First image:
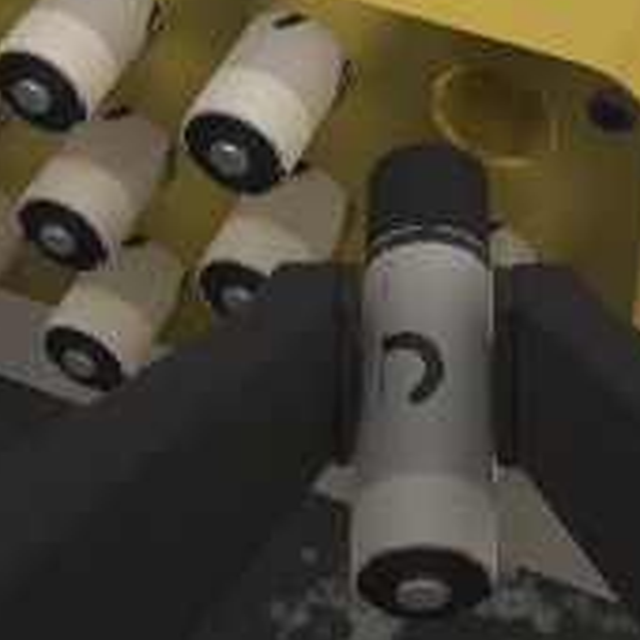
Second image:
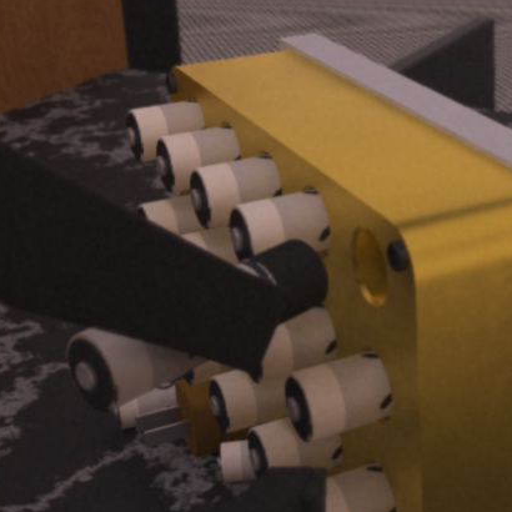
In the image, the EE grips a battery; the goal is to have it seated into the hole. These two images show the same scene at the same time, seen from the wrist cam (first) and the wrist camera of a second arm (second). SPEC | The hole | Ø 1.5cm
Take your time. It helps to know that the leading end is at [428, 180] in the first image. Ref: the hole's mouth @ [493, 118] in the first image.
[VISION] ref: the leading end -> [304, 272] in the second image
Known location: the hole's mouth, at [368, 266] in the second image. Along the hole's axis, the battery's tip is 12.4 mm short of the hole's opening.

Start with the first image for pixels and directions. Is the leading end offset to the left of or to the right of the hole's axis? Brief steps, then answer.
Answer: Leading end at [428, 180], hole at [493, 118]
Gap along the axis ≈ 12.4 mm
Pushed straight in, it lands at [465, 109]
Its miss has a component of 29.2 px left
Scale that way ≈ 8.12 px/mm
Offset = 29.2 / 8.12 = 3.6 mm
Answer: Left
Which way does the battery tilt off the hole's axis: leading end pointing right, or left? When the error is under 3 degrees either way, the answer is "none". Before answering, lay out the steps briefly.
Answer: Leading end at [428, 180]
50 mm back along its center line: [422, 585]
If it were straight, that would be at [238, 547]
The difference has a component of 181.3 px right
At about 10.46 px/mm, that's 181.3 / 10.46 = 17.3 mm
Its rear end leans asin(17.3 / 50) = 20° that way, so its leading end points left
Answer: Left
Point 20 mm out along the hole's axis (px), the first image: [434, 238]
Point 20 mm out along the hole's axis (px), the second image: [275, 288]
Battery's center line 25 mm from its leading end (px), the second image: [206, 319]
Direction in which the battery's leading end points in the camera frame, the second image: [0.63, -0.27, 0.73]
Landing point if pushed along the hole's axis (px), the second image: [360, 258]
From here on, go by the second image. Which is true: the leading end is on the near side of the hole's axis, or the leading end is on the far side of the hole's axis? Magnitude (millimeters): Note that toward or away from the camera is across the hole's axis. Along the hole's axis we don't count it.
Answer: 3.2 mm to the far side
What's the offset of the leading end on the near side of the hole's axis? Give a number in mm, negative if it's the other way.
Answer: -3.2
